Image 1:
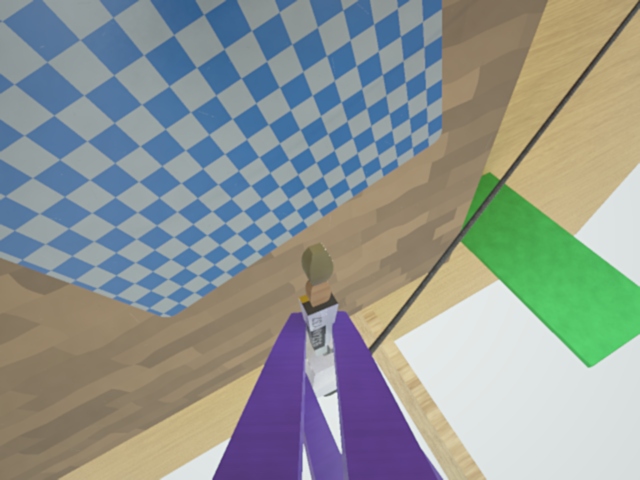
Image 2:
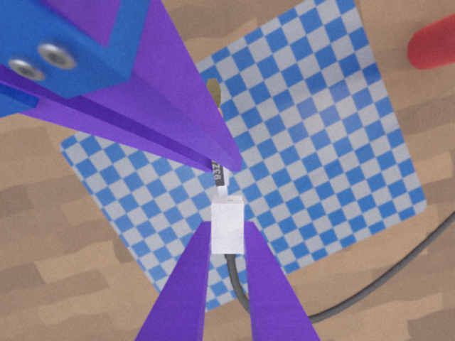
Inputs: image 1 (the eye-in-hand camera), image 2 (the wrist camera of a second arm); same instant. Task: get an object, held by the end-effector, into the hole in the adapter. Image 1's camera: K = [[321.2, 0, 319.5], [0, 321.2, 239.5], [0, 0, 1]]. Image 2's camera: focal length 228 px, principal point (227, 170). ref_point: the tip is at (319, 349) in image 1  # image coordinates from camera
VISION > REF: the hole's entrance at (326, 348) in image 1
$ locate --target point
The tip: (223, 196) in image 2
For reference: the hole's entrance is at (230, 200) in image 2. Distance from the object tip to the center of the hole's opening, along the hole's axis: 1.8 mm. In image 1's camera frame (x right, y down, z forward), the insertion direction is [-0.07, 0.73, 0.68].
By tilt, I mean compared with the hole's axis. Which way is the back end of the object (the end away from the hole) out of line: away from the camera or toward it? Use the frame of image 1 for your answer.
Toward it
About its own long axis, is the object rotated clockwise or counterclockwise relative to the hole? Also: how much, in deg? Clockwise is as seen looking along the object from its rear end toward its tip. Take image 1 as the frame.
Clockwise, 2°
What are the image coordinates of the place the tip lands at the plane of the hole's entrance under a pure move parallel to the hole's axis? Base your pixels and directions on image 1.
(319, 351)
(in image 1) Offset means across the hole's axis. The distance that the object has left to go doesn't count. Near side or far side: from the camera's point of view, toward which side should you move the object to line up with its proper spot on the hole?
Far side
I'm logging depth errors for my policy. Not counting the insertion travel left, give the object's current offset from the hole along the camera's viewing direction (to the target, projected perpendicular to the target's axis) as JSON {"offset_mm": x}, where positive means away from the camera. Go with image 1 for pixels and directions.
{"offset_mm": -2}
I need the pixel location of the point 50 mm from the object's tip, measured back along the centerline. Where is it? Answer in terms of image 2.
(213, 95)
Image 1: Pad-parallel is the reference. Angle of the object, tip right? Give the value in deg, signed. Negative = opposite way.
0
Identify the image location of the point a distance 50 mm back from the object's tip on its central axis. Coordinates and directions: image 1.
(317, 266)
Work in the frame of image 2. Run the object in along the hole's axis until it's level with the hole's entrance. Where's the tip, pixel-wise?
(223, 200)
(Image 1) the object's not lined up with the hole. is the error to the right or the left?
to the left
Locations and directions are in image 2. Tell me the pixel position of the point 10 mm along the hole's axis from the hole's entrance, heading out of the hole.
(230, 180)
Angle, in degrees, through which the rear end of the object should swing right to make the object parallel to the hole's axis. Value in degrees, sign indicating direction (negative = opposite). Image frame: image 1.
+4
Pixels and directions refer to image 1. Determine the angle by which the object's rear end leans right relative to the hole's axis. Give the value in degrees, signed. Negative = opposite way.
-4
